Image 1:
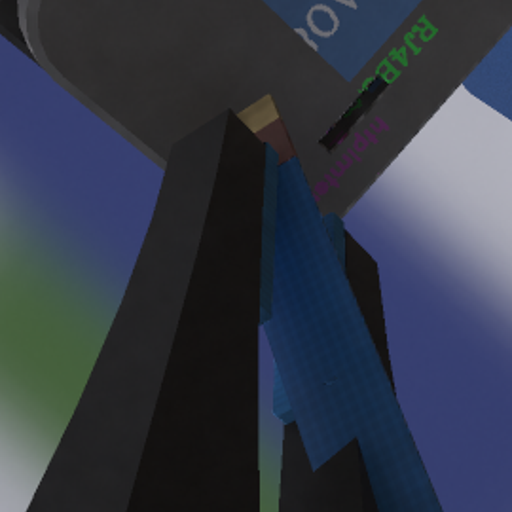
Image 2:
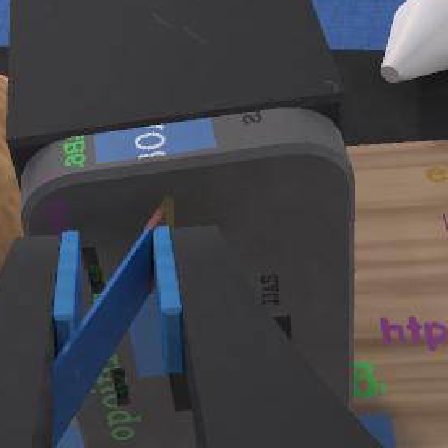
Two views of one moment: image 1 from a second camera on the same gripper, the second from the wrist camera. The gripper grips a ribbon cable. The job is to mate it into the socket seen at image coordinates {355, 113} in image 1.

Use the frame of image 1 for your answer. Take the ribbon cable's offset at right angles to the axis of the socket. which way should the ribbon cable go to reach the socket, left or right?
right
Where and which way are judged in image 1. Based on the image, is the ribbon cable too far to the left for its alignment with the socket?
Yes
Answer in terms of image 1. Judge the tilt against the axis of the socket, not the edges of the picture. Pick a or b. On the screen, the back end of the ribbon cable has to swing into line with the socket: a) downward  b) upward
b
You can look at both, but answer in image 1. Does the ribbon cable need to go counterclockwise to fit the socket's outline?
Yes
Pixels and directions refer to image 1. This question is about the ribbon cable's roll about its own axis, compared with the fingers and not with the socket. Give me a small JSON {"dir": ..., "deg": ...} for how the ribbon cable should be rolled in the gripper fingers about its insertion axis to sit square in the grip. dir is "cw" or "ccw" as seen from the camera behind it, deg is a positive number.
{"dir": "ccw", "deg": 4}
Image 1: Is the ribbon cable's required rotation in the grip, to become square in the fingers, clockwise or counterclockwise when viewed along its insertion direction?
Counterclockwise
